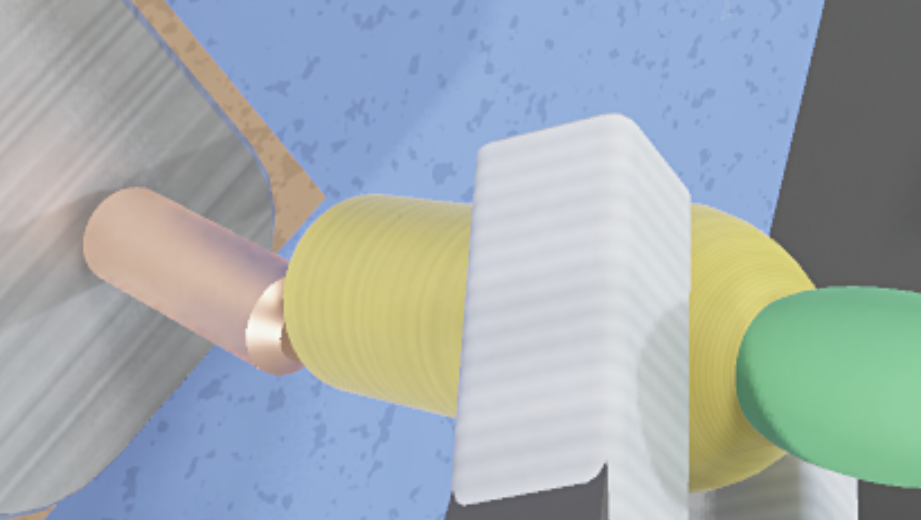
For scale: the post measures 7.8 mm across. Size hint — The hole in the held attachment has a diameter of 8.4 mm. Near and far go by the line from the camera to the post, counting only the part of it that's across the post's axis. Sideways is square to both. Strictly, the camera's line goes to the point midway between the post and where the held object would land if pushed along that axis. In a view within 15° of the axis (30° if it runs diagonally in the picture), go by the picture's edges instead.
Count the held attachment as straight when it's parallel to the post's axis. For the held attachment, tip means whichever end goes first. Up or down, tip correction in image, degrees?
Up 9°

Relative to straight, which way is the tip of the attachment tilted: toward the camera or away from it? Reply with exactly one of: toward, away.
away

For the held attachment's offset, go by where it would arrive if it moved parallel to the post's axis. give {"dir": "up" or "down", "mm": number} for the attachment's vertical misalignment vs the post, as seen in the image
{"dir": "up", "mm": 4.4}

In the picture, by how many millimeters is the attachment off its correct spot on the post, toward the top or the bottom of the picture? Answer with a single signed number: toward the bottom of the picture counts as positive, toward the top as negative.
-4.4 mm

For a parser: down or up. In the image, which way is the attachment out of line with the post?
up
